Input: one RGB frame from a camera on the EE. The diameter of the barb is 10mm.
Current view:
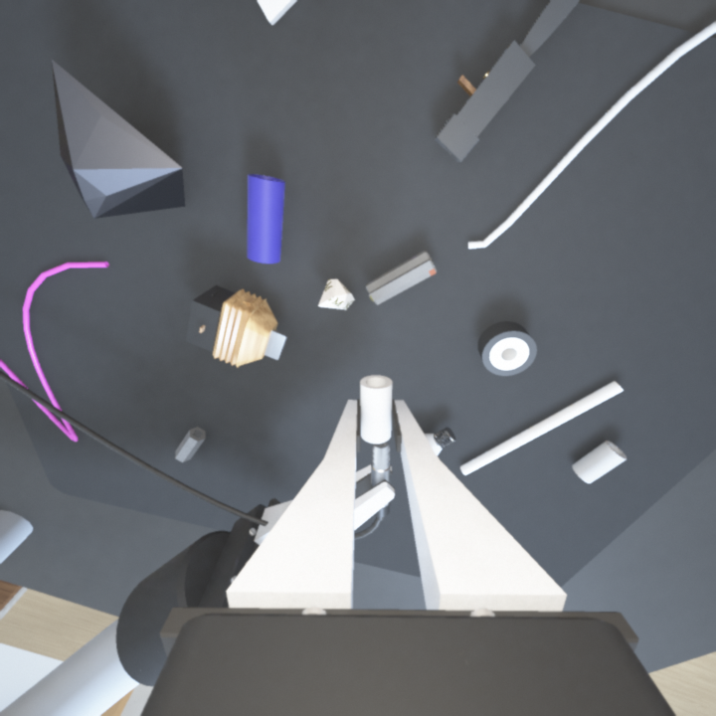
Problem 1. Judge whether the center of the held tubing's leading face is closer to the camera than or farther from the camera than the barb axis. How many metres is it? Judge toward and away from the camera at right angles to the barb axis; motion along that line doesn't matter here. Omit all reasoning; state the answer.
0.0032 m closer

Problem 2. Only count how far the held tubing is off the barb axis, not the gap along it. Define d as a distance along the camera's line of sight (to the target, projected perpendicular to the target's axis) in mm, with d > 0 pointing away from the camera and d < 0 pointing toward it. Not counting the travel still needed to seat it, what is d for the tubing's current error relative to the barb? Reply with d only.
-3.2
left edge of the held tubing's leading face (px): (361, 434)

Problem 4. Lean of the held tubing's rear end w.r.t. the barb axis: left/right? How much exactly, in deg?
0°
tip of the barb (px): (380, 443)
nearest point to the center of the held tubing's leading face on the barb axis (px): (381, 431)

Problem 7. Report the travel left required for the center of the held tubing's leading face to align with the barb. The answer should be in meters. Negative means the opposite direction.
-0.0027

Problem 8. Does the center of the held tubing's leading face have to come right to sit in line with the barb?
yes
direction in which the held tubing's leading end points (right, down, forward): [0.02, 0.93, 0.37]
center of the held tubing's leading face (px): (375, 434)
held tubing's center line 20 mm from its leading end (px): (376, 401)
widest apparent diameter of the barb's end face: 14 px
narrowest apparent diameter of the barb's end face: 9 px
